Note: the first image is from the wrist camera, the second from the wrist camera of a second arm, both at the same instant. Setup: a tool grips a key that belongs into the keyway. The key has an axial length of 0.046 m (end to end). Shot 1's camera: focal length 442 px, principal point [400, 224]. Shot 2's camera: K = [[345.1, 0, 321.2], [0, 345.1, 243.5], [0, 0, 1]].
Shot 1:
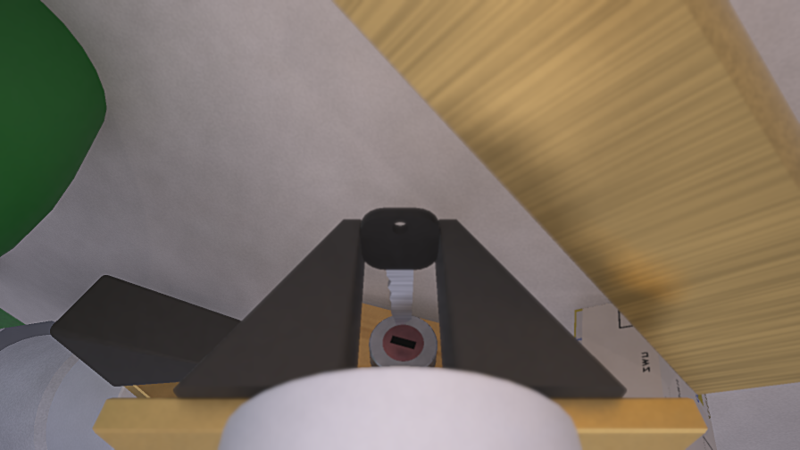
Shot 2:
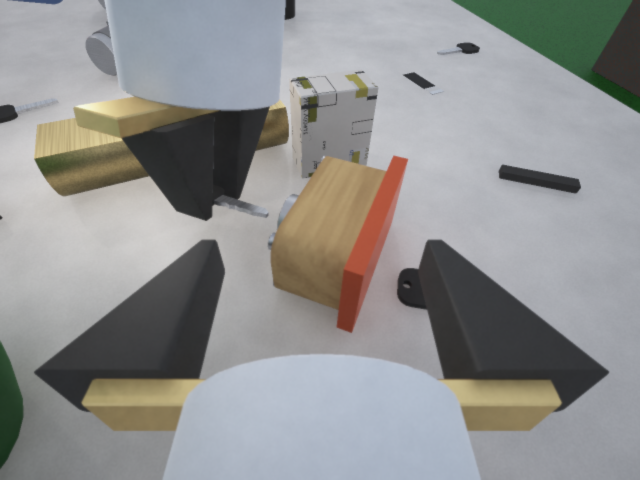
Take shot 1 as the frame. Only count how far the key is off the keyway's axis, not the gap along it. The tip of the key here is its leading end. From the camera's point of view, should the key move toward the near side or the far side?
Toward the near side.

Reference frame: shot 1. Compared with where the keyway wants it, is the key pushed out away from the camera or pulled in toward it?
Pushed out

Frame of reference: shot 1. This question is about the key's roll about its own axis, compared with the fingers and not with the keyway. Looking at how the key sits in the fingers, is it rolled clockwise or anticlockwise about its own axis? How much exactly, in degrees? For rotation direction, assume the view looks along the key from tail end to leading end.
0°

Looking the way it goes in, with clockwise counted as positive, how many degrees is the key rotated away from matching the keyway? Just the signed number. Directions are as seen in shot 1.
-17

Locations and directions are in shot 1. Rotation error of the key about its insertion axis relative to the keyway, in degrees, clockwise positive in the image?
-17

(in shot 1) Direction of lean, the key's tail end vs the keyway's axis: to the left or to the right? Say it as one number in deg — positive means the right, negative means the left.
0

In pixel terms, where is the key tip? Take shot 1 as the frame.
[399, 321]

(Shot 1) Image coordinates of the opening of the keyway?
[403, 342]

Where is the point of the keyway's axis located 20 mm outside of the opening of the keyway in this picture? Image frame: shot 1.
[403, 305]

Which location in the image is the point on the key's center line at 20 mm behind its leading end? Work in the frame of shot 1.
[399, 280]

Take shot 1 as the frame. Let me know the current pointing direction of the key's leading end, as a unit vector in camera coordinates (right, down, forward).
[0.00, 0.72, 0.70]

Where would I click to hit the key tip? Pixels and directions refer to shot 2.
[267, 215]

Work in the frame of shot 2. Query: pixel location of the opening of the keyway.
[287, 216]

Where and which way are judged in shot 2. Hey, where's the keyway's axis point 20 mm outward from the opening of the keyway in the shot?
[248, 205]

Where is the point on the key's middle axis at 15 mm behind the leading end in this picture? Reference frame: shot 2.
[238, 206]

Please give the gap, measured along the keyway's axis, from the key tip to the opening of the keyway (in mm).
9

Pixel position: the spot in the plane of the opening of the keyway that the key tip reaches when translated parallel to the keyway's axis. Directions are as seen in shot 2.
[285, 220]

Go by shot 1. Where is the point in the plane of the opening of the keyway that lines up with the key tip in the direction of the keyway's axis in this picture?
[399, 338]
